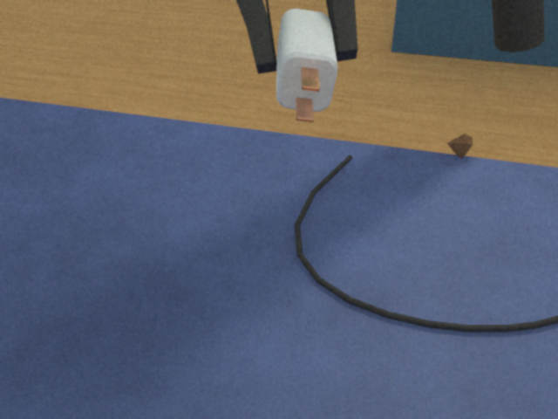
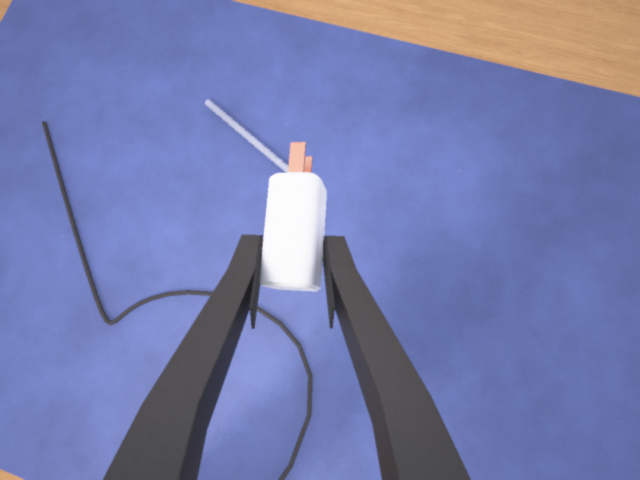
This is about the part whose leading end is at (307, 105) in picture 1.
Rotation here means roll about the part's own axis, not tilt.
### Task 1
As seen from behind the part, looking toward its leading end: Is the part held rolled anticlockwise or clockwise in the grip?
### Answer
anticlockwise
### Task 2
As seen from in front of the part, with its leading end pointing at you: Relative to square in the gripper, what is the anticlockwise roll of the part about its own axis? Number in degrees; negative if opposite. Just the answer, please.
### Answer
-16
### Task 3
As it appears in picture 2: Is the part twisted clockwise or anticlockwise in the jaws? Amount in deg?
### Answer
16° anticlockwise
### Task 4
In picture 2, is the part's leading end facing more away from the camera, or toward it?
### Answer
away
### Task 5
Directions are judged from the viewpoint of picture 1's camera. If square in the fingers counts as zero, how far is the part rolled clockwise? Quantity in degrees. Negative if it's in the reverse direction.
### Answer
16
